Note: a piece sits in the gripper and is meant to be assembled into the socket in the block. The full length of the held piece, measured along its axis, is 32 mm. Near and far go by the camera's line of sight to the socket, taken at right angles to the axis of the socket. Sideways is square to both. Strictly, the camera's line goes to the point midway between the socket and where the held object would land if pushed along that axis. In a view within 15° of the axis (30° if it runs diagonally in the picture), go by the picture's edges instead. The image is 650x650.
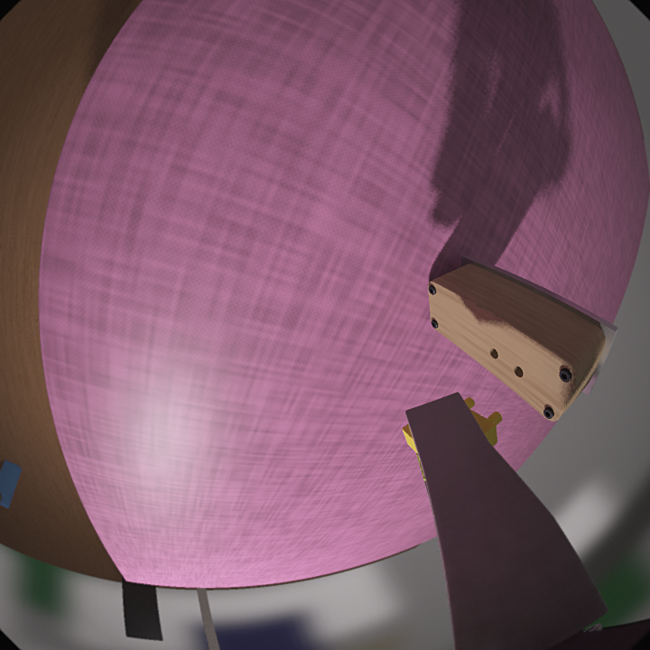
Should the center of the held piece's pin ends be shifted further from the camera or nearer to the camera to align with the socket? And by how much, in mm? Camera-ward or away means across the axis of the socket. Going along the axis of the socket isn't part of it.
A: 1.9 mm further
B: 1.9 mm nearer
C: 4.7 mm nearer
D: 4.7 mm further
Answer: D
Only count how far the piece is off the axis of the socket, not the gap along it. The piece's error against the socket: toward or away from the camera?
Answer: Toward
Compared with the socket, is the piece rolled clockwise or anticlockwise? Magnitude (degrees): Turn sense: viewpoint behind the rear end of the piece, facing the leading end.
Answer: 19° anticlockwise
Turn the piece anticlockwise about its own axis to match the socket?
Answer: no
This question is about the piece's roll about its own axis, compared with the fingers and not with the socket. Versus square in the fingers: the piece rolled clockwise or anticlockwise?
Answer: anticlockwise
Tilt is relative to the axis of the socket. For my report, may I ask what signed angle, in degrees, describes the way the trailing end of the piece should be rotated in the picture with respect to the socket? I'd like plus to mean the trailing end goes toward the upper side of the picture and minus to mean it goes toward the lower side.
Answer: +3°
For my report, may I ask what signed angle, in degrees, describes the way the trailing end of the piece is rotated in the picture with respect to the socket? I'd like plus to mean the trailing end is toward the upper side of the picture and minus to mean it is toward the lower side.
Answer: -3°
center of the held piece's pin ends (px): (484, 407)
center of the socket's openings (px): (505, 362)
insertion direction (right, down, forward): [0.90, -0.40, 0.15]
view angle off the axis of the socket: 52°
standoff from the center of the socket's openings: 25.7 mm
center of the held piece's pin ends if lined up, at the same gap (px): (467, 390)
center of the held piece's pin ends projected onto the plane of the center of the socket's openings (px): (523, 376)
